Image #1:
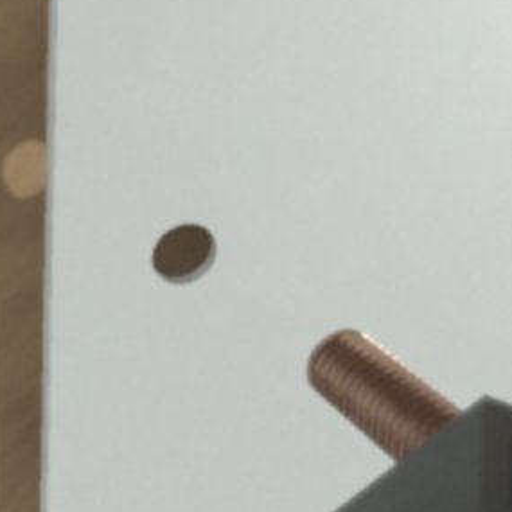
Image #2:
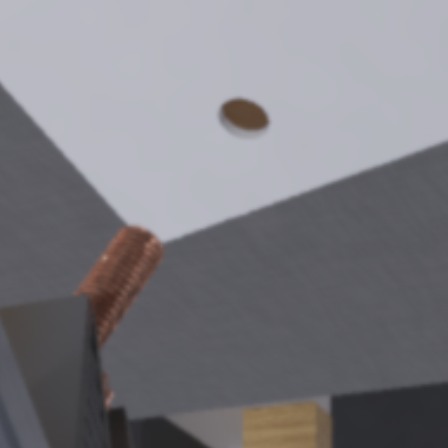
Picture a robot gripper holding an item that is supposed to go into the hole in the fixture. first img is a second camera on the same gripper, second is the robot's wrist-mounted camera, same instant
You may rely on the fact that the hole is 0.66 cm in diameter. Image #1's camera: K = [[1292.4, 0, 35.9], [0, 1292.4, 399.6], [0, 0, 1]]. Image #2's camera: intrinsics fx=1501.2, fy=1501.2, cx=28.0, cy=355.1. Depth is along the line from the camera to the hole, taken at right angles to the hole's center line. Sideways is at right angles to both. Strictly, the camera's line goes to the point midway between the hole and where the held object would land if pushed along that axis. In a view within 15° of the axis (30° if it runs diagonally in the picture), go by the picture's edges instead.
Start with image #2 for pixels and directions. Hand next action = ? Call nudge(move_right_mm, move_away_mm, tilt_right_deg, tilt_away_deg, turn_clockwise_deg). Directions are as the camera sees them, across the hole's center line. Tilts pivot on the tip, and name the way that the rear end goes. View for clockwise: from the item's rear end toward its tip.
nudge(5.2, 0.4, 8, 1, 0)
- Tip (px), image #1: x=337, y=360
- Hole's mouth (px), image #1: x=184, y=254
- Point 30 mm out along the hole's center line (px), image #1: x=300, y=424
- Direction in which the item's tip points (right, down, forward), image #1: [-0.33, -0.46, 0.82]
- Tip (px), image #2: x=141, y=244
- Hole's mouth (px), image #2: x=243, y=119
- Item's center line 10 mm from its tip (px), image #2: x=102, y=300
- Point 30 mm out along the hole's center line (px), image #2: x=171, y=291
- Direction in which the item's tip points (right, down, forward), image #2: [0.48, -0.66, 0.58]
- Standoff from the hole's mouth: 25.7 mm
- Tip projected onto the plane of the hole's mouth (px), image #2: x=205, y=100
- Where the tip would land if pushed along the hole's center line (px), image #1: x=231, y=225
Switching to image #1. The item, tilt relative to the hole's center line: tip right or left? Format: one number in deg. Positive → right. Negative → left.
-8
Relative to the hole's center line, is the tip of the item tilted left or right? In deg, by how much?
Left, 8°
